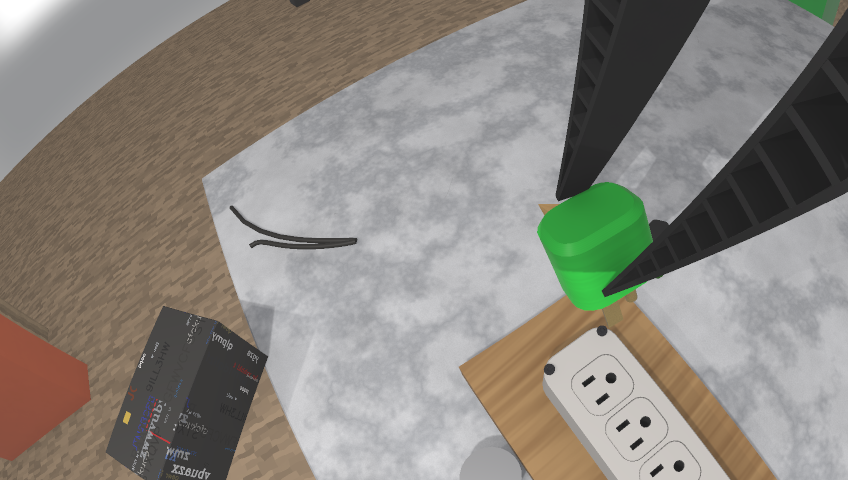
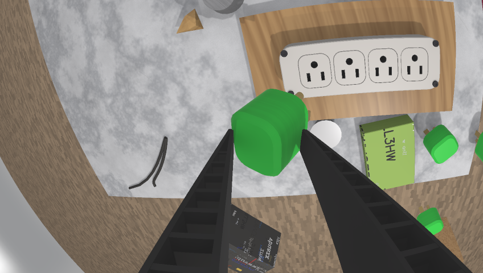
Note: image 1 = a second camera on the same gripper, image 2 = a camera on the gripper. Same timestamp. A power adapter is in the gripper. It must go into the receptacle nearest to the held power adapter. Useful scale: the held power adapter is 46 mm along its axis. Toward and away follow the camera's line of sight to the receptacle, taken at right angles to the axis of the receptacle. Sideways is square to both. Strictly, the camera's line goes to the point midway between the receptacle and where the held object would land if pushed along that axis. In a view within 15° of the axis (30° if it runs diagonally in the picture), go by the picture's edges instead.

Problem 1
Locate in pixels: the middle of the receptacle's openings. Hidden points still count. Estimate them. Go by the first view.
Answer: (602, 384)
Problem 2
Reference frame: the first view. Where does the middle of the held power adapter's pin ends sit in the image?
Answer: (619, 306)
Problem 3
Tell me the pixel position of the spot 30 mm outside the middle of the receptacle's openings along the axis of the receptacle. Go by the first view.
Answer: (612, 368)
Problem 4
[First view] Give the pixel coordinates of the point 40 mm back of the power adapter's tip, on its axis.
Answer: (592, 225)
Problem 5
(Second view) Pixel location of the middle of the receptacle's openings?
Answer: (315, 71)
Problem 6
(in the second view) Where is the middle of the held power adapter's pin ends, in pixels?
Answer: (300, 104)
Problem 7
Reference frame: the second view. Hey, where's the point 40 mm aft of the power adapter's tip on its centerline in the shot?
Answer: (260, 141)
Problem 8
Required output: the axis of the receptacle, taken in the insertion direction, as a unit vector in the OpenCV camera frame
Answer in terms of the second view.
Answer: [0.26, -0.48, 0.84]
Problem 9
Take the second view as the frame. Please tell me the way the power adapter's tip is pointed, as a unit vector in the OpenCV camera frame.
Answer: [0.63, -0.54, 0.55]
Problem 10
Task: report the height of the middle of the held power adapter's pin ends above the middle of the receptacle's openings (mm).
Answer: 81.4 mm
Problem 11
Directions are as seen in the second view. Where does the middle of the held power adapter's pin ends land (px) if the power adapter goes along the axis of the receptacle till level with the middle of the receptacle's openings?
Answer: (303, 72)
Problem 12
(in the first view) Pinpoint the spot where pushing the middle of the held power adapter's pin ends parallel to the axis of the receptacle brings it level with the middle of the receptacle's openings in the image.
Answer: (591, 369)
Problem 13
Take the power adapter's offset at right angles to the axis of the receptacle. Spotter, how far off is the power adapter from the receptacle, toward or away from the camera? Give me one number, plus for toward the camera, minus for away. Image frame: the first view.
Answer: -4.5 mm
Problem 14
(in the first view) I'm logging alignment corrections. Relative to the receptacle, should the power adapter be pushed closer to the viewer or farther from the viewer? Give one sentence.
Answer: It should be pushed closer to the viewer.
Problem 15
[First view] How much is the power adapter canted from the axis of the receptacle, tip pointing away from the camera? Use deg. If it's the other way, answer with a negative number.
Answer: -6
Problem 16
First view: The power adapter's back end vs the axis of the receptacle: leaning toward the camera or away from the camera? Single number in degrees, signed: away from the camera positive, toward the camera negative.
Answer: +6
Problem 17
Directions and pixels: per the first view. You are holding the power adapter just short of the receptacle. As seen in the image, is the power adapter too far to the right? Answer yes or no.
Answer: No
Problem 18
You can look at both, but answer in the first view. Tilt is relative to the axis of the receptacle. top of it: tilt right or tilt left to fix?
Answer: right
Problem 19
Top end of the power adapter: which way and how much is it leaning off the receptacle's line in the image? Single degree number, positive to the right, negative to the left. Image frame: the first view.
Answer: -27°
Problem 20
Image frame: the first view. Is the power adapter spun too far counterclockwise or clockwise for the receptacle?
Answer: Clockwise
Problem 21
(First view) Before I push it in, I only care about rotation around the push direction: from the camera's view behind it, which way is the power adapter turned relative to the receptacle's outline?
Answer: Clockwise
